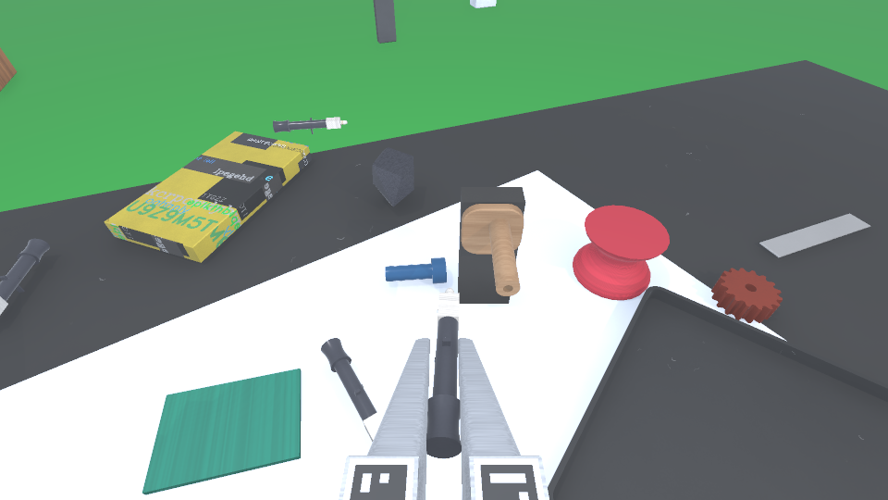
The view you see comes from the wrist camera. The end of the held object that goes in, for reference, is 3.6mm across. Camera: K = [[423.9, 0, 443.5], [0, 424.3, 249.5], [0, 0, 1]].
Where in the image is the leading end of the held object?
(449,289)
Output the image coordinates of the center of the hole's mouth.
(508,288)
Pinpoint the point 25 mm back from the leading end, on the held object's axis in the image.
(447,336)
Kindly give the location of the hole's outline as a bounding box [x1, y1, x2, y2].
[503, 285, 513, 291]
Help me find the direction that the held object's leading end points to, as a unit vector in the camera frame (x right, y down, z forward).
[0.04, -0.58, 0.81]
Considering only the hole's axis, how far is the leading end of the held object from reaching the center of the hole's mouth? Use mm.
4.3 mm
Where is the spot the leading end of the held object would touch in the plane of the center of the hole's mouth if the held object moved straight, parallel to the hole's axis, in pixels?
(449,281)
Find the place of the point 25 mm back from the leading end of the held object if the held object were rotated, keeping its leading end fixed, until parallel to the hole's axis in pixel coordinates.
(450,343)
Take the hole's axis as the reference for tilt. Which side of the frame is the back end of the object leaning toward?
Left
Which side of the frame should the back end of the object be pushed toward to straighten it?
Right
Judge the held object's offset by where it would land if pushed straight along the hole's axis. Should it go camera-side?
No.
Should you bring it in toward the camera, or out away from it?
Out away from it
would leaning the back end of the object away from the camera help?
yes
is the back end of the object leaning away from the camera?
no
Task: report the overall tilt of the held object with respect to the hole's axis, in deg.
9 degrees
